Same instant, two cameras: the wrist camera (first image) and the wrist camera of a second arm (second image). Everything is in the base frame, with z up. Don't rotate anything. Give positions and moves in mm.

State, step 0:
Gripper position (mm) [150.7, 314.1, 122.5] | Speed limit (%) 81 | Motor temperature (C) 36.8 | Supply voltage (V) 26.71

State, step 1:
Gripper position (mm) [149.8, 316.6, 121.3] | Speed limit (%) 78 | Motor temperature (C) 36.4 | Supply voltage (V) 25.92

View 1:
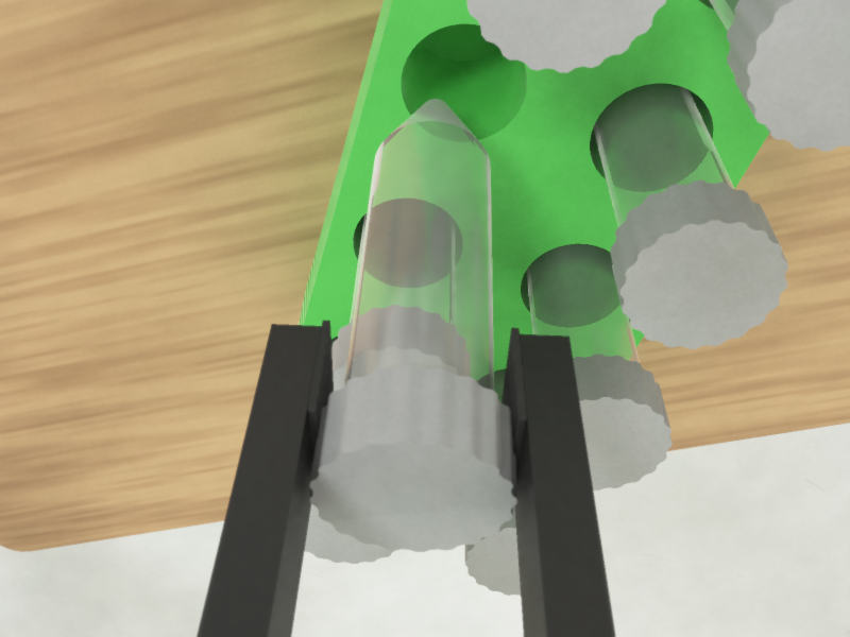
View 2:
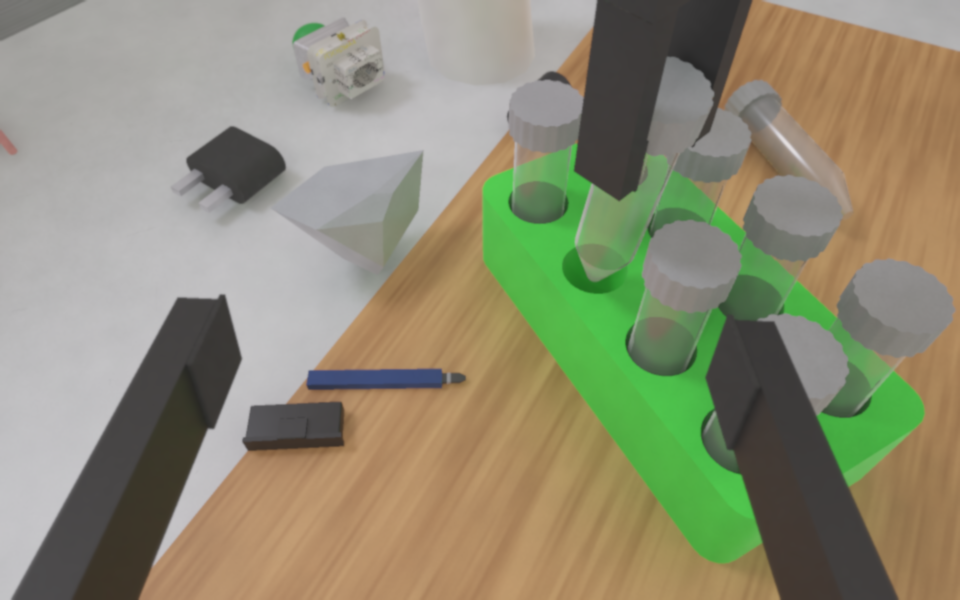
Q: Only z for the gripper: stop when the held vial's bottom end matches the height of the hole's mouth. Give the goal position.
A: [149.8, 316.6, 117.5]

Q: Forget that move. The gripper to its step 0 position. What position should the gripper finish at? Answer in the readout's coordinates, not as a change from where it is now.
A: [150.7, 314.1, 122.5]
